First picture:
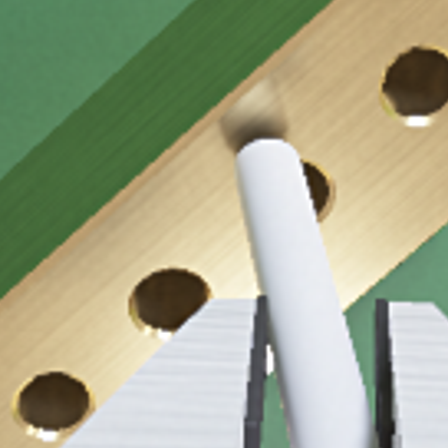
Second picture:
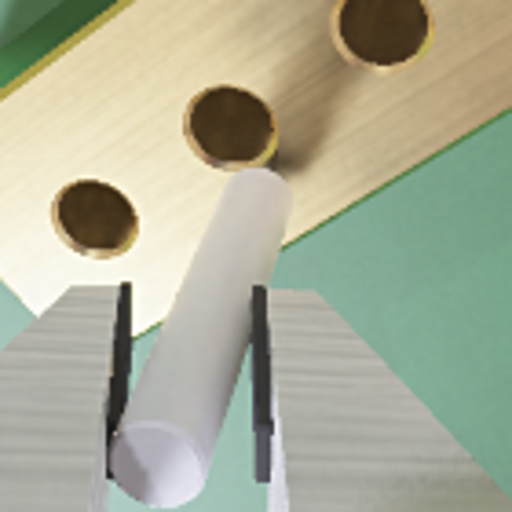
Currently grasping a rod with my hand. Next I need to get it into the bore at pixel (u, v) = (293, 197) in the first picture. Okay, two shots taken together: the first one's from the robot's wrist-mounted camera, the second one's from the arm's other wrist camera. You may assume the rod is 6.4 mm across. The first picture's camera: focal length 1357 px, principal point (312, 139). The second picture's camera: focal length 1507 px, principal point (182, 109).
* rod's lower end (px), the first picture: (266, 165)
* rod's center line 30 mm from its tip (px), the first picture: (320, 384)
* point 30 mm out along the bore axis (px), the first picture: (360, 384)
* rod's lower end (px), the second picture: (258, 199)
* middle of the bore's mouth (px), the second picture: (230, 129)
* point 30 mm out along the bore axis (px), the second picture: (146, 319)
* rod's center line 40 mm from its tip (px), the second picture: (160, 455)
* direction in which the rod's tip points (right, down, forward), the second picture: [0.20, -0.35, 0.91]
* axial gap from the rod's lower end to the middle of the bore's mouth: 2.6 mm
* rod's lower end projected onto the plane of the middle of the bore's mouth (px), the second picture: (263, 185)
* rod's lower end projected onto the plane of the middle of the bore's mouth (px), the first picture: (261, 152)
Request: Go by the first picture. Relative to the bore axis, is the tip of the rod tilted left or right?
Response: right
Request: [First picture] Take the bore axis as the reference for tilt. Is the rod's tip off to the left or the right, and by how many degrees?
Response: The right, 3°
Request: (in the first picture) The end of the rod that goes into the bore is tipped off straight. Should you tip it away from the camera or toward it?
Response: away
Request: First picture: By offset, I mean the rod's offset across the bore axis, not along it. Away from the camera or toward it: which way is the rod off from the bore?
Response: toward
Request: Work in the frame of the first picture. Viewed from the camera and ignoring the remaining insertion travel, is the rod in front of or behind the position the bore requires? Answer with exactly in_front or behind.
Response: in_front
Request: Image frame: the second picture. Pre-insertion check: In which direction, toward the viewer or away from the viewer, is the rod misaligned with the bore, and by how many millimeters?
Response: Away from the viewer, 4.1 mm
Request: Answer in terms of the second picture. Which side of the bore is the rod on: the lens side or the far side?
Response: the far side
